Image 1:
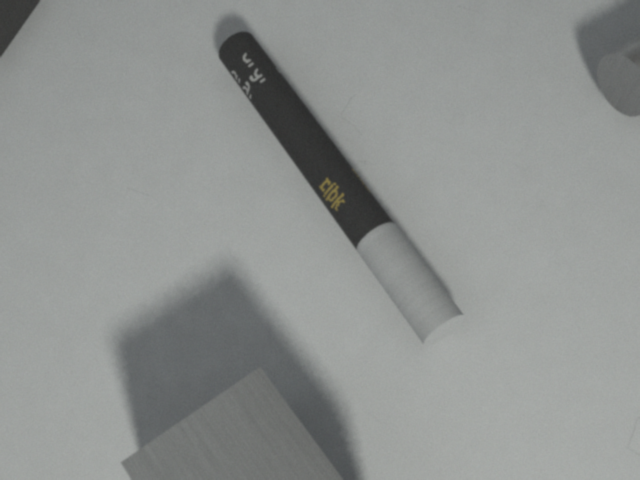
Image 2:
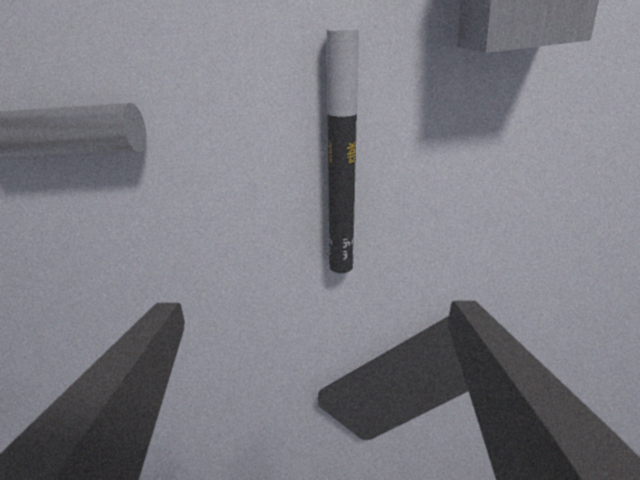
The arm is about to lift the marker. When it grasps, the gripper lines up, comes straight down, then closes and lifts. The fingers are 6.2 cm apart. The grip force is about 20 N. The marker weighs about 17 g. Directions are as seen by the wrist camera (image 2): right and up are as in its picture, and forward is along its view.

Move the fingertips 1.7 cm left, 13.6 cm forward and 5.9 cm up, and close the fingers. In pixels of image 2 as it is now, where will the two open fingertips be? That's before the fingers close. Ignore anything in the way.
(235, 166) and (342, 166)

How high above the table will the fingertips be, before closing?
0.8 cm

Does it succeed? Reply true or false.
false

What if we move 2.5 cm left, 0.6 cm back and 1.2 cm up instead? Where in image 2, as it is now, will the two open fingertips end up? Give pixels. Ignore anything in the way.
(59, 262) and (345, 260)
